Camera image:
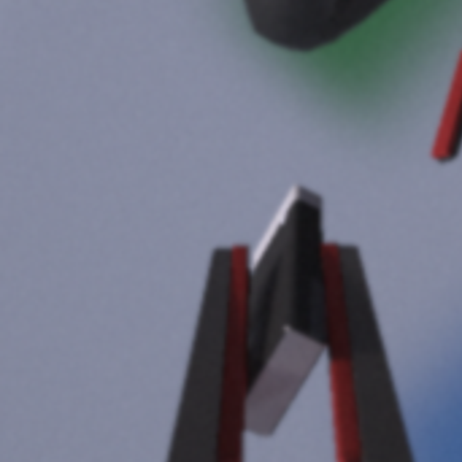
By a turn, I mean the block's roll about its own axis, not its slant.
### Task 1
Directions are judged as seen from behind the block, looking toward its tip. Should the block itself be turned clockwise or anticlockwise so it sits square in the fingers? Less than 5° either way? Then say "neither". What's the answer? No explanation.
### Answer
Anticlockwise
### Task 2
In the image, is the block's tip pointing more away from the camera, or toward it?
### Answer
Away
